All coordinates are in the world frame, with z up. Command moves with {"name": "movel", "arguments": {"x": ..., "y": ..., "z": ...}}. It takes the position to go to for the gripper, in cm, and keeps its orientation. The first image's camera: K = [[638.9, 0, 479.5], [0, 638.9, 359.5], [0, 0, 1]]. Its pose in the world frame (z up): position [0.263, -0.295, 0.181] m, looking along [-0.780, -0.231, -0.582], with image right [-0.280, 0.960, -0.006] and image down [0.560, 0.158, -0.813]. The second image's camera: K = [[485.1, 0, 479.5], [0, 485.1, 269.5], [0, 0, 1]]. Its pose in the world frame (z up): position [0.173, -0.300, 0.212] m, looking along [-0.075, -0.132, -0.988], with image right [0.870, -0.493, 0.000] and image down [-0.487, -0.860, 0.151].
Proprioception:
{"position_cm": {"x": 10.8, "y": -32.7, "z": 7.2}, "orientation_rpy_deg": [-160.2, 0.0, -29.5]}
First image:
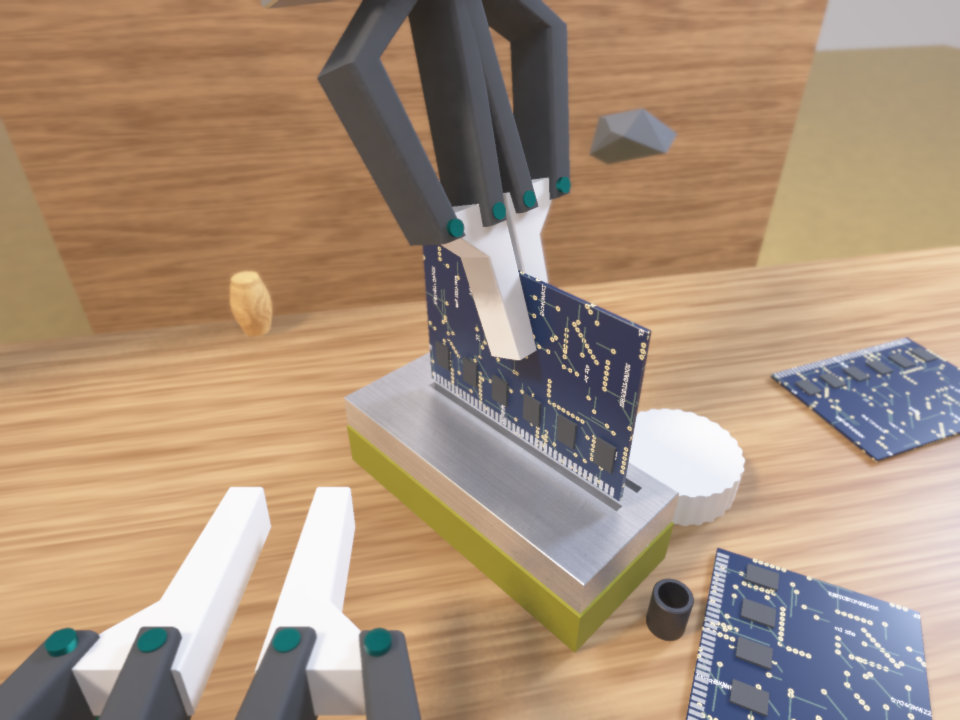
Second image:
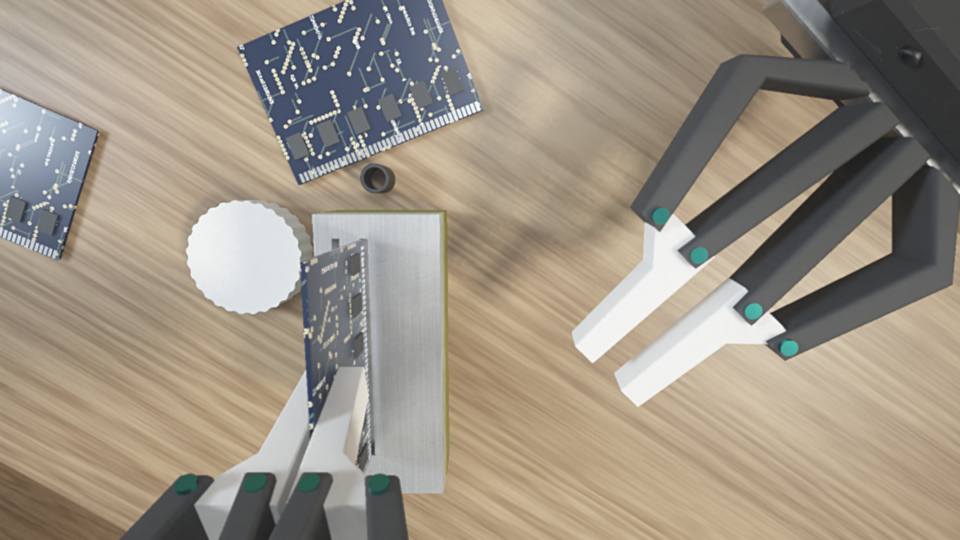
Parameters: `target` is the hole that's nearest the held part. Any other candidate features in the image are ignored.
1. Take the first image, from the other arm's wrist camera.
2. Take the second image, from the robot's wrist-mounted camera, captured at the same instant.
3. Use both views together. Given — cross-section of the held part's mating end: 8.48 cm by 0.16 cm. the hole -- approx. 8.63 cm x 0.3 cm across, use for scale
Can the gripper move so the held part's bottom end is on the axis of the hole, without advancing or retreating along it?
{"name": "movel", "arguments": {"x": 10.8, "y": -32.8, "z": 7.2}}
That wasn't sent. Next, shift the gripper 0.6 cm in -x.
{"name": "movel", "arguments": {"x": 10.2, "y": -32.7, "z": 7.2}}
